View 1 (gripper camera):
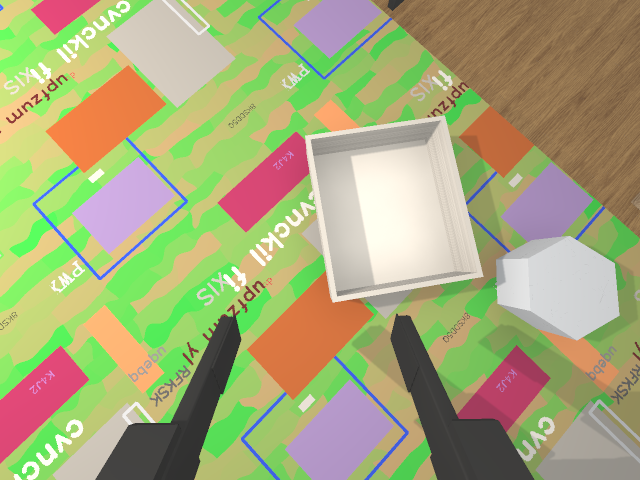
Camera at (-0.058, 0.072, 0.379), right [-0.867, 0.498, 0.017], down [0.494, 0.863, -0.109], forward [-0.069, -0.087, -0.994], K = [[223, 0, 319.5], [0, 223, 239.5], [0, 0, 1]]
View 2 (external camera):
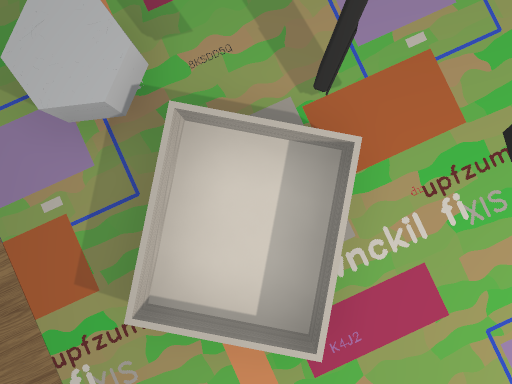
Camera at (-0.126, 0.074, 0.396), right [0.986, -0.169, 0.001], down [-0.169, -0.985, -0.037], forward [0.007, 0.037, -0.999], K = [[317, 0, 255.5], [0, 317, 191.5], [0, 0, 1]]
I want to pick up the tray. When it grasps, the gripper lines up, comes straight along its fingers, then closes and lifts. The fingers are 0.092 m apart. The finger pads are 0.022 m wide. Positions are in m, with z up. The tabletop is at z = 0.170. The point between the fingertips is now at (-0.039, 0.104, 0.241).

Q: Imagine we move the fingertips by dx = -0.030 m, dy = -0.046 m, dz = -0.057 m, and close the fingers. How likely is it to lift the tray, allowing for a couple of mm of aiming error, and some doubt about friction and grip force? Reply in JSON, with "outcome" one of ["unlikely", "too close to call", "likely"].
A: {"outcome": "likely"}

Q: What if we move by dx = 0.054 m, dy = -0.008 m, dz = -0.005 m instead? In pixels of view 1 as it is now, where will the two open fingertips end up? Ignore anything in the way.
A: (155, 359) and (308, 357)

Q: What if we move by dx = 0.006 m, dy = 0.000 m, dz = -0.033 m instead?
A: (247, 318) and (371, 318)

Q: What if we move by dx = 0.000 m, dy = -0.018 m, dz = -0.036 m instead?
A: (243, 292) and (364, 292)

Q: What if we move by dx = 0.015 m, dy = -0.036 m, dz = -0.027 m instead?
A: (210, 283) and (337, 283)

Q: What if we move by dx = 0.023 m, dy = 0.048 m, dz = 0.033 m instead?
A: (215, 479) and (432, 475)
